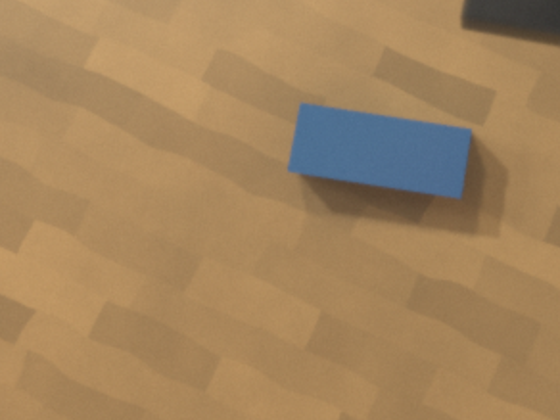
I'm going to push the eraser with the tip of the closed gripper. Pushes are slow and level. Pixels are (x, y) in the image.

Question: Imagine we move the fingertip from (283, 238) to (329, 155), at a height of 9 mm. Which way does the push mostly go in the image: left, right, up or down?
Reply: up

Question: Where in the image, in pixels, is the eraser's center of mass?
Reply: (382, 151)

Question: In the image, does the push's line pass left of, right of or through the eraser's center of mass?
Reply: Left of it

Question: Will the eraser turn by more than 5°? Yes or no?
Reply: Yes
